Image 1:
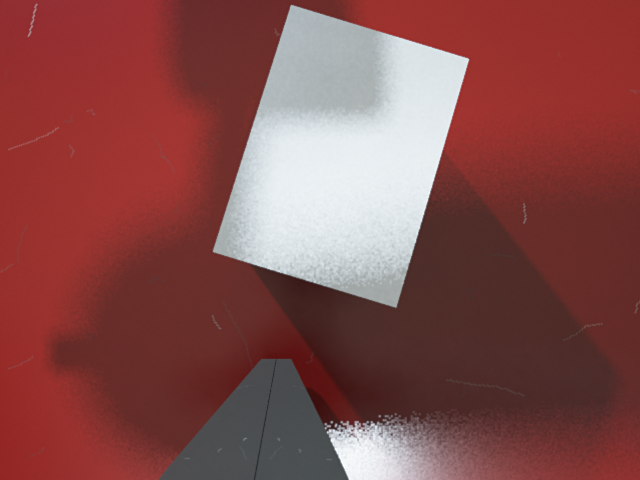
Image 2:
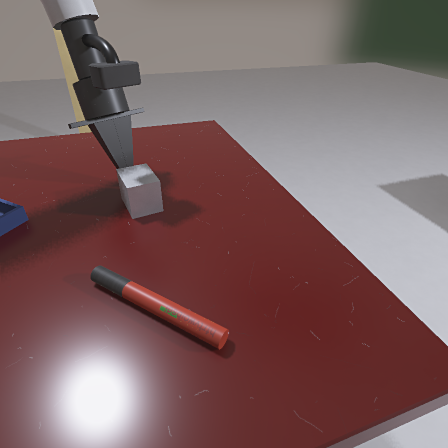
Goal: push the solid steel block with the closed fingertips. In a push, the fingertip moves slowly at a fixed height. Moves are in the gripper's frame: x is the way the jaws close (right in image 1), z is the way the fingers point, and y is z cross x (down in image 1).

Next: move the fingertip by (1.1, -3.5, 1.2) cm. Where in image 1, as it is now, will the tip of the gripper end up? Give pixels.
(317, 239)

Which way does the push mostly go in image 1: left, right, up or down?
up

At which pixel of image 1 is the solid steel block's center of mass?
(337, 173)

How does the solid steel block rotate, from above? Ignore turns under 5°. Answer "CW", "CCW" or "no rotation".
no rotation
